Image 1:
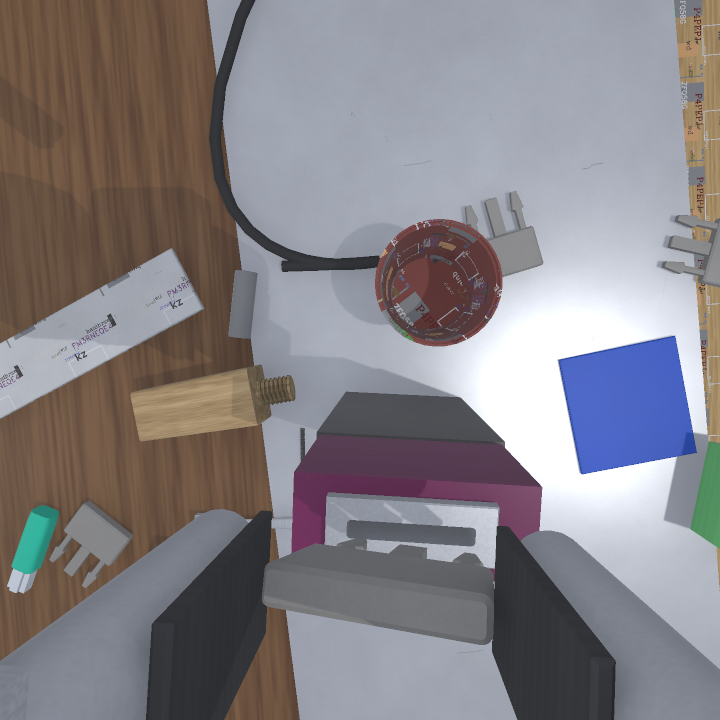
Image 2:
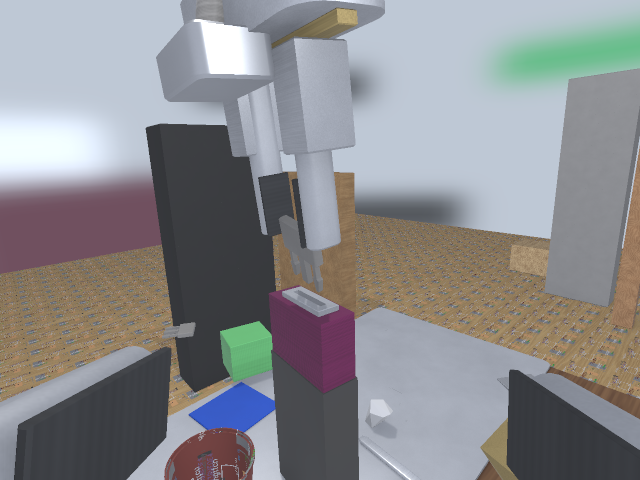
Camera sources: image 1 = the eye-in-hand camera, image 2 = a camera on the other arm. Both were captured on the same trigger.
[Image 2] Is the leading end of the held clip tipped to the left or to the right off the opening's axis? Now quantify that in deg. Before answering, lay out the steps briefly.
Leading end at (308, 281)
30 mm back along its center line: (301, 245)
If it were straight, that would be at (306, 238)
The difference has a component of 5.0 px to the left
At about 1.52 px/mm, that's 5.0 / 1.52 = 3.3 mm
Its back end leans asin(3.3 / 30) = 6° that way, so its leading end points to the right
Answer: 6 degrees right
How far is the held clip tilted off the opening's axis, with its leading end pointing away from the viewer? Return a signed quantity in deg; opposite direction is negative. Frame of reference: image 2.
+19
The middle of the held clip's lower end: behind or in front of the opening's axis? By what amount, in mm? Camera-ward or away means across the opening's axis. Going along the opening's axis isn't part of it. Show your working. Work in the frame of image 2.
Image 2: leading end at (308, 281), opening at (308, 297)
Image 1: leading end at (413, 554), opening at (410, 533)
Let g be the gap along the axis, d the offset away from image 2's camera, and s the offset to the right in image 2
s ≈ 0.0 mm
In image 2 it looks 11.2 mm out along the axis: 0.93 g + 0.38 d = 11.2
In image 1 it looks 0.2 mm across the axis (right is positive): 0.76 d - 0.66 s = 0.2
Solving: g = 11.9 mm, d = 0.3 mm
Answer: 0.3 mm behind
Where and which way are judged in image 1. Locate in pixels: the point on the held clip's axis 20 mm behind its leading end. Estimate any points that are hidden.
(398, 570)
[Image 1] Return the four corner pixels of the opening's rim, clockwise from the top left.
(347, 519), (476, 528), (475, 546), (346, 538)
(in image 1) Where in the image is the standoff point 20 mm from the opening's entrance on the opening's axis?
(414, 570)
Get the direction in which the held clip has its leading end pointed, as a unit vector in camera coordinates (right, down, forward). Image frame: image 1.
[0.25, 0.21, 0.94]
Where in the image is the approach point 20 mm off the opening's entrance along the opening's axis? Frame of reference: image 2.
(307, 270)
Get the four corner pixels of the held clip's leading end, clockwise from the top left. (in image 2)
(293, 273), (298, 270), (323, 289), (318, 292)
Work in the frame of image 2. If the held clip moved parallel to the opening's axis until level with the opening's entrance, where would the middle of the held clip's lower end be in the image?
(308, 297)
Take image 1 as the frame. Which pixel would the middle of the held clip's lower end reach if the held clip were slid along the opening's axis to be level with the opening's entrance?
(411, 533)
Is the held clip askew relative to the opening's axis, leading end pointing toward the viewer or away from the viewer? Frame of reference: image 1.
Away
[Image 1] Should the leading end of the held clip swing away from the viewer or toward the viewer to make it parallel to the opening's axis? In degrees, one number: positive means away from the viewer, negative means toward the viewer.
-17
